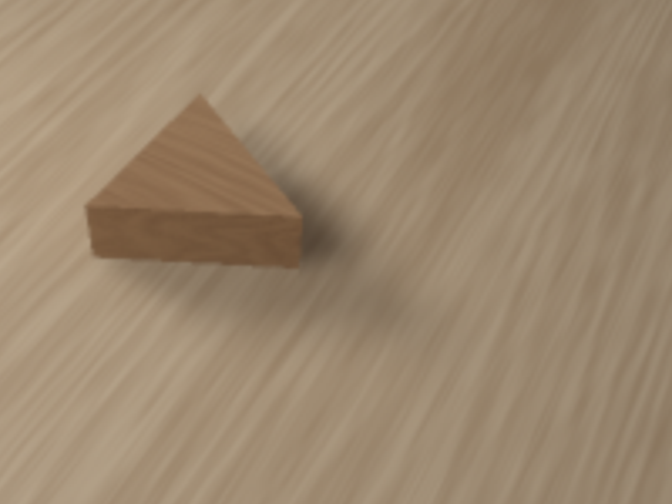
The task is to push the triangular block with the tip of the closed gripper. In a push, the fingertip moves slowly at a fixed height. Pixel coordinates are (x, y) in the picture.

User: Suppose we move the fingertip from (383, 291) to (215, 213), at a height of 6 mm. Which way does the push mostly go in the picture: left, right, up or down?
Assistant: left

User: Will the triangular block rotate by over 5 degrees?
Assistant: No.
